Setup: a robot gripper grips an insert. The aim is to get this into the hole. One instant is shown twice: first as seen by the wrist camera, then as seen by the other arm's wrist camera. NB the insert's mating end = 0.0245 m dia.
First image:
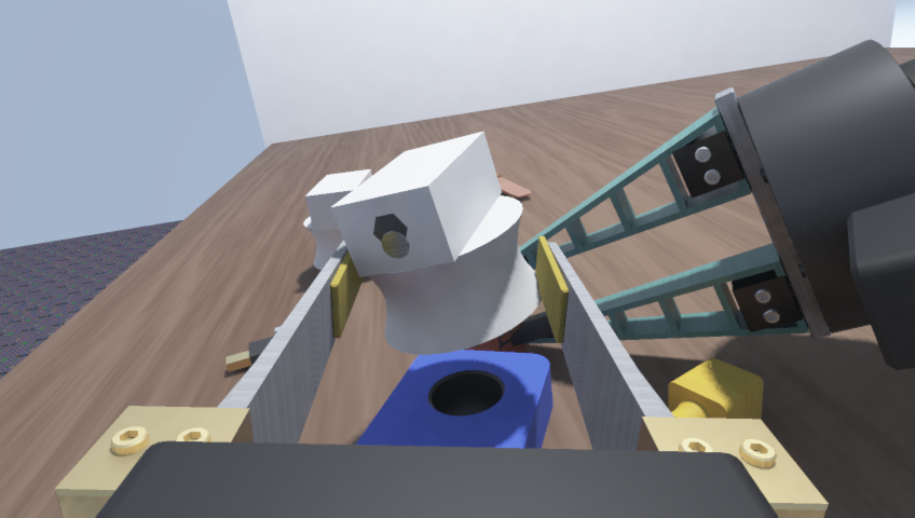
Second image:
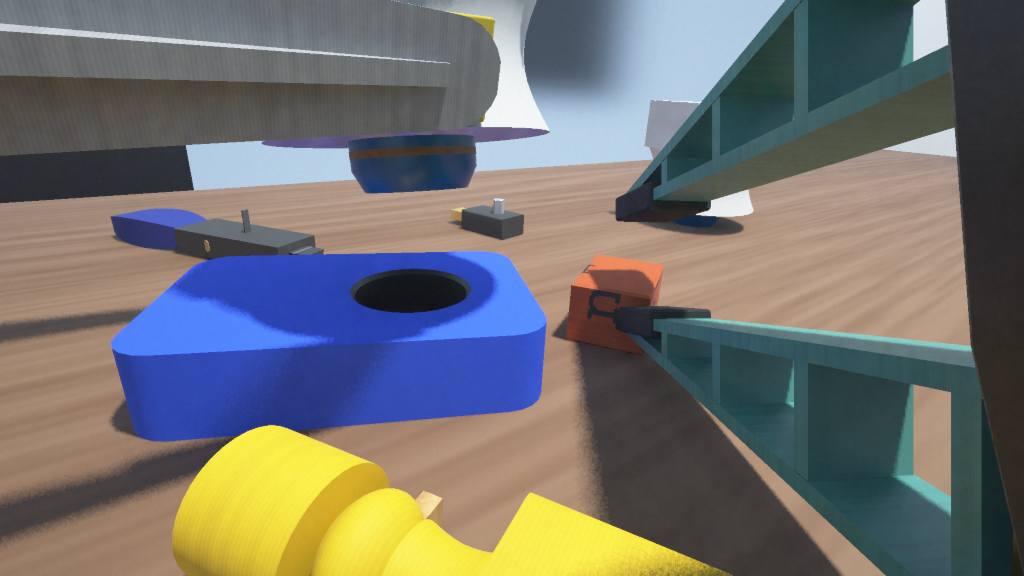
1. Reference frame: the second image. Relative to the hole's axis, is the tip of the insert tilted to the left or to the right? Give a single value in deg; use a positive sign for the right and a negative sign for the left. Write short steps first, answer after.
Tip at (417, 189)
10 mm back along its center line: (412, 138)
If it were straight, that would be at (415, 138)
The difference has a component of 3.4 px to the left
At about 5.22 px/mm, that's 3.4 / 5.22 = 0.7 mm
Its top leans asin(0.7 / 10) = 4° that way, so its tip points to the right
Final answer: 4

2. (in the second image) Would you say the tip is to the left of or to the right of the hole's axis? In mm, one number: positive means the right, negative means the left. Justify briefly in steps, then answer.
Tip at (417, 189), hole at (411, 288)
Gap along the axis ≈ 23.2 mm
Pushed straight in, it lands at (419, 296)
Its miss has a component of 7.8 px to the right
Scale that way ≈ 4.59 px/mm
Offset = 7.8 / 4.59 = 1.7 mm
Final answer: 1.7

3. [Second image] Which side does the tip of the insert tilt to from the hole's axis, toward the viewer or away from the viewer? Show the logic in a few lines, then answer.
If it were straight, the insert would be seen about 79° from end-on
It's seen about 88° from end-on
Its top leans 88 - 79 = 9° away from the viewer, so its tip points toward the viewer
Final answer: Toward

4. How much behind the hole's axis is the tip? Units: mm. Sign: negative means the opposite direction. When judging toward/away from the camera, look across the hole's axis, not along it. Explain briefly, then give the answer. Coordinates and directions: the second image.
The second image: tip at (417, 189), hole at (411, 288)
The first image: tip at (472, 330), hole at (466, 391)
Let g be the gap along the axis, d the offset away from the second image's camera, and s the offset to the right in the second image
s ≈ 1.7 mm
In the second image it looks 19.8 mm out along the axis: 0.93 g + 0.37 d = 19.8
In the first image it looks 5.0 mm across the axis (right is positive): -0.91 d + 0.41 s = 5.0
Solving: g = 23.2 mm, d = -4.7 mm
Final answer: -4.7
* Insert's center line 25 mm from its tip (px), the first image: (448, 264)
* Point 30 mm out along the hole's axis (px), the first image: (454, 314)
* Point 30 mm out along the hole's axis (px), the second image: (407, 151)
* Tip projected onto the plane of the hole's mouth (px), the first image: (480, 389)
